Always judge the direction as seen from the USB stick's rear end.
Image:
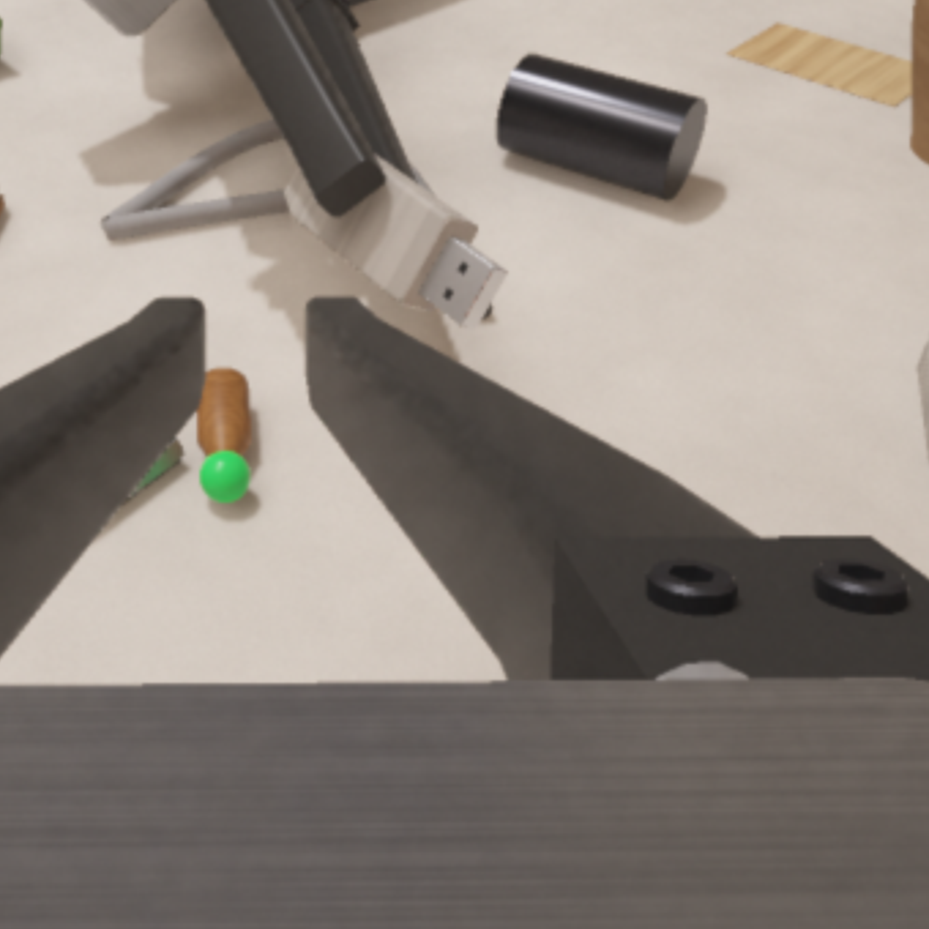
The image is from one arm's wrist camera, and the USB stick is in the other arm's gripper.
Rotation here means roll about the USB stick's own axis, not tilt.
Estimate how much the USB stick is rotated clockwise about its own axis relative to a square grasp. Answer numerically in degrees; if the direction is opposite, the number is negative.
18
